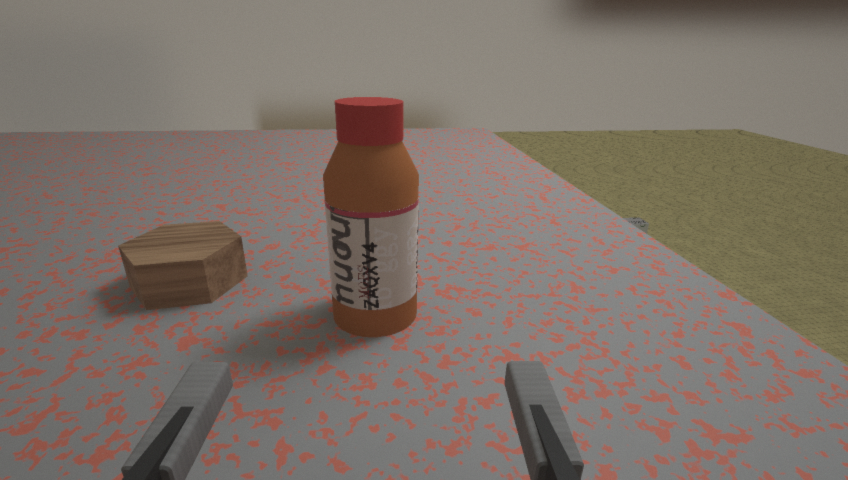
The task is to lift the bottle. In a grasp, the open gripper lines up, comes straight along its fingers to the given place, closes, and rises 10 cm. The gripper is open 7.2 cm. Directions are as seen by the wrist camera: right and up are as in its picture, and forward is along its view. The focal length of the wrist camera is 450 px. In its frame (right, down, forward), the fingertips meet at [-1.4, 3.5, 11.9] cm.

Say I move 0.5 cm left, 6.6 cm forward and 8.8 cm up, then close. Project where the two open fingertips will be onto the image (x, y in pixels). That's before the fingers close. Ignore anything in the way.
[288, 109] and [463, 112]

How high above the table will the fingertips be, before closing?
9.9 cm

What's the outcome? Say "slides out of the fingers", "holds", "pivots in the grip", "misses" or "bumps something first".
holds

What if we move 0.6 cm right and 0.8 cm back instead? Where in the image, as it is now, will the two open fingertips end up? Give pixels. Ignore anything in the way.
[242, 383] and [535, 382]

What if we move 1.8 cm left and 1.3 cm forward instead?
[188, 360] and [435, 360]
